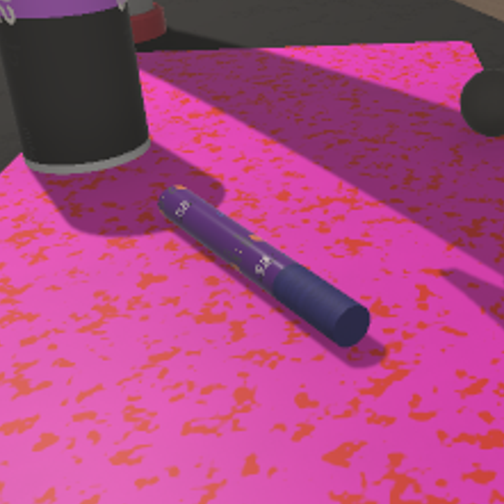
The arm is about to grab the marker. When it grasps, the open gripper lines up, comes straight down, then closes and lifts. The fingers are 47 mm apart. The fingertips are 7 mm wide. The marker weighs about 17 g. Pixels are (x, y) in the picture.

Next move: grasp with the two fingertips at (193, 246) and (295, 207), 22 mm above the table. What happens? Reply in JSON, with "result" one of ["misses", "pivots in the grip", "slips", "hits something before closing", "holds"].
{"result": "misses"}
